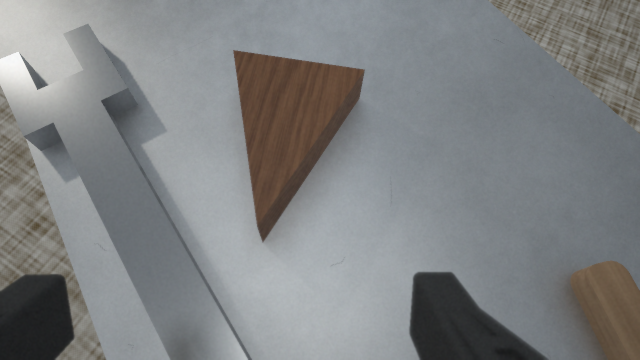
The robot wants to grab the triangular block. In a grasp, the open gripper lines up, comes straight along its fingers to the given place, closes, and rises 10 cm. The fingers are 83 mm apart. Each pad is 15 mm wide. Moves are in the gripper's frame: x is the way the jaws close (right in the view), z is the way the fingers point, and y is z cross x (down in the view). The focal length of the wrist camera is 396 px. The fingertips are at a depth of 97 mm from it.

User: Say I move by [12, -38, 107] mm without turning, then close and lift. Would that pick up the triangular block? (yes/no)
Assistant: yes
